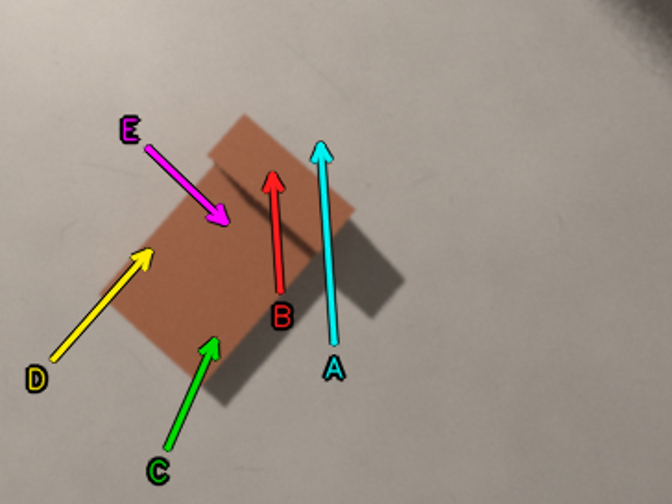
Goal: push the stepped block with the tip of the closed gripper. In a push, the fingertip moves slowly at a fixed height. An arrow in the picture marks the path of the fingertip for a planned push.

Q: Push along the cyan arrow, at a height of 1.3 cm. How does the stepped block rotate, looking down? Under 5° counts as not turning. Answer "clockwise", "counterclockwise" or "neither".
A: counterclockwise
